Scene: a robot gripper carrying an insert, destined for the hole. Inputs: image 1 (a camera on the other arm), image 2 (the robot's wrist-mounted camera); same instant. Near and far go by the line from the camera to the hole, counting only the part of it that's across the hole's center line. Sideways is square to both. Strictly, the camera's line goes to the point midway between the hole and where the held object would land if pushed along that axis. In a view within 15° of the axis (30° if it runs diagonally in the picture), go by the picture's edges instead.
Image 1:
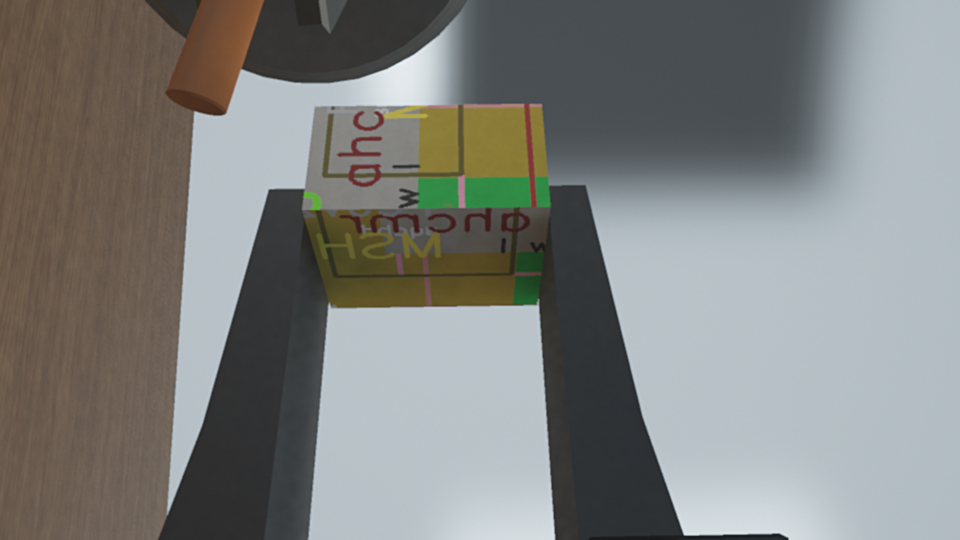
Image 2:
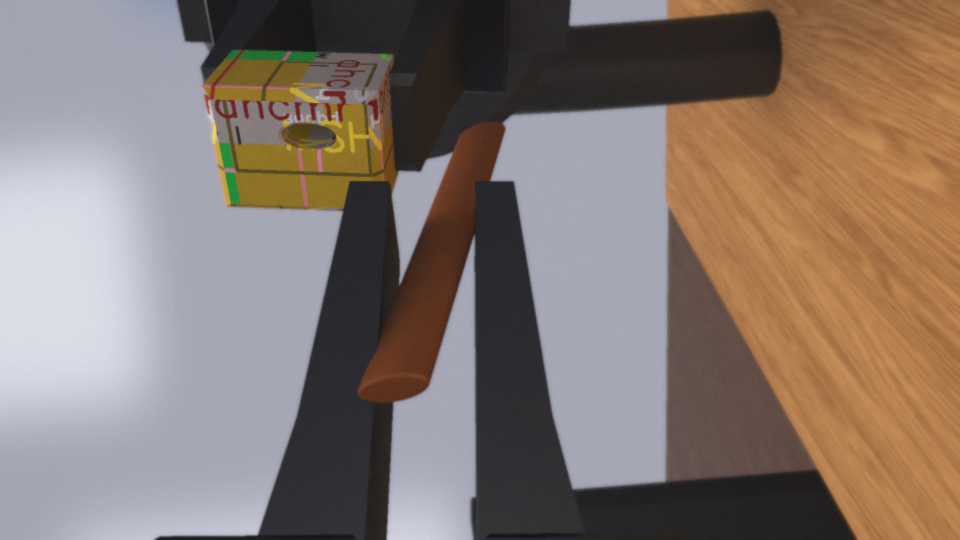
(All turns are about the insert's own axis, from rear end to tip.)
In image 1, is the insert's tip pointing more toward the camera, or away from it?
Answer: toward
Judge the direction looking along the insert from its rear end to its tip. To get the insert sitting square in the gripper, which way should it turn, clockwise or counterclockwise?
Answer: clockwise
